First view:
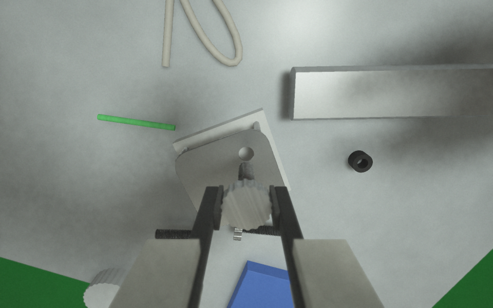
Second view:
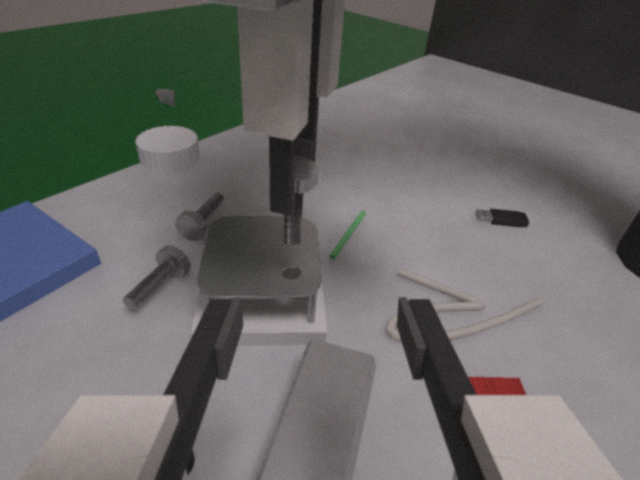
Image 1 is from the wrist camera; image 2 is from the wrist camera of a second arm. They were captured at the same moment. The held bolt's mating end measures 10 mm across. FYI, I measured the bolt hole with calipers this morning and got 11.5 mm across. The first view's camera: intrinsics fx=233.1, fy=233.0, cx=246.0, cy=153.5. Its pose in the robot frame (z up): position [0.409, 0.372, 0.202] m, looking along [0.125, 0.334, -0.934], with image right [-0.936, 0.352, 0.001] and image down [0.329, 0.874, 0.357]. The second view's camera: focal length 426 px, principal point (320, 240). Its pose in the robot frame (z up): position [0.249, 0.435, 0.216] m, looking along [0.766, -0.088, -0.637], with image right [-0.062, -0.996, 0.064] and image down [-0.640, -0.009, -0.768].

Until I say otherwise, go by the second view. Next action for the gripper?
It's lined up and straight, so guide it straight in.
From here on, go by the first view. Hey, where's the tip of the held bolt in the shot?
(246, 167)
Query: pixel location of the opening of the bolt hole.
(246, 154)
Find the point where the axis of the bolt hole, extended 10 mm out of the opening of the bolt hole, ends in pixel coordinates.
(246, 159)
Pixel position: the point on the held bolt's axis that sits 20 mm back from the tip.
(246, 182)
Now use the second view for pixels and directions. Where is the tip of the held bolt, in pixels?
(292, 240)
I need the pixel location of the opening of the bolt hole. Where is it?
(291, 272)
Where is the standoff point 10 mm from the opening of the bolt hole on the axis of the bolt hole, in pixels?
(291, 260)
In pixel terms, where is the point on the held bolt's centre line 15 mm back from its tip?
(293, 219)
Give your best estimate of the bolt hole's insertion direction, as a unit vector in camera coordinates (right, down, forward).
[-0.06, 0.77, 0.64]
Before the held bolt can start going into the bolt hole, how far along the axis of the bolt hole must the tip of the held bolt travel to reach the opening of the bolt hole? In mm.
24.8 mm
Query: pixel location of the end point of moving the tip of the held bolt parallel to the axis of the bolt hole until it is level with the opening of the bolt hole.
(291, 272)
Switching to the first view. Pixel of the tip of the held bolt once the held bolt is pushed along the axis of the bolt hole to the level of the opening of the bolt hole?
(246, 154)
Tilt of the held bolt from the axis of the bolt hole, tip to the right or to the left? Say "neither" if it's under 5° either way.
neither
